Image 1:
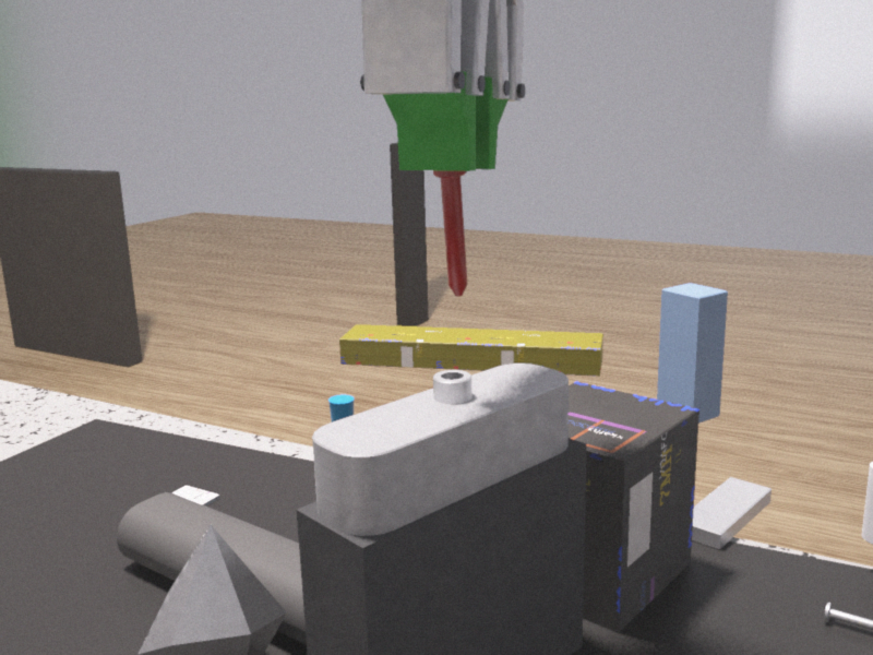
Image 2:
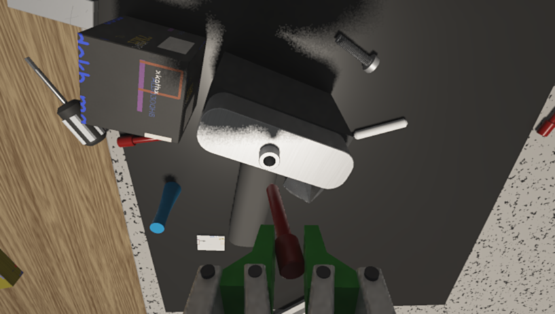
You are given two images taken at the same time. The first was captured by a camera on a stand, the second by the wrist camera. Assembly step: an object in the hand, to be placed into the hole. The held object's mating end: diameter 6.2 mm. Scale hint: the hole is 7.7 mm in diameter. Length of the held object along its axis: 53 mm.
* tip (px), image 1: (458, 295)
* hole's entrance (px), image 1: (452, 375)
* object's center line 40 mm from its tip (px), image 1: (450, 171)
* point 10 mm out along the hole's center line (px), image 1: (451, 346)
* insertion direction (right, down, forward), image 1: [0.03, 0.96, 0.27]
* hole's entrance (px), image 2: (269, 161)
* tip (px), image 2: (271, 185)
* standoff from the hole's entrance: 28 mm
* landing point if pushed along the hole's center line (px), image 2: (270, 156)
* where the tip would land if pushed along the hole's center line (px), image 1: (460, 377)
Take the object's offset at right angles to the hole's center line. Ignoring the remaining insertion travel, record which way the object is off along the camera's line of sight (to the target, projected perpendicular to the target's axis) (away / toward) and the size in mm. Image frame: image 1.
Toward, 2 mm
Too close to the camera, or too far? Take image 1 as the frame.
Too close.
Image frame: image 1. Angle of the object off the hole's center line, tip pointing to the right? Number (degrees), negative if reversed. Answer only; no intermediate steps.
+3
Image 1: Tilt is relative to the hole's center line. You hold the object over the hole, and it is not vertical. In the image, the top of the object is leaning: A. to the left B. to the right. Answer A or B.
A
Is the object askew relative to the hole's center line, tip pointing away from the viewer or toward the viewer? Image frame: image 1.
away
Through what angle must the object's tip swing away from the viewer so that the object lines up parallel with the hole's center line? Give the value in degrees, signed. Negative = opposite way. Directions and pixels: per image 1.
-7
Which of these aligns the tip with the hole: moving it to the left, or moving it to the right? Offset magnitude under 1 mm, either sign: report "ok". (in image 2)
ok
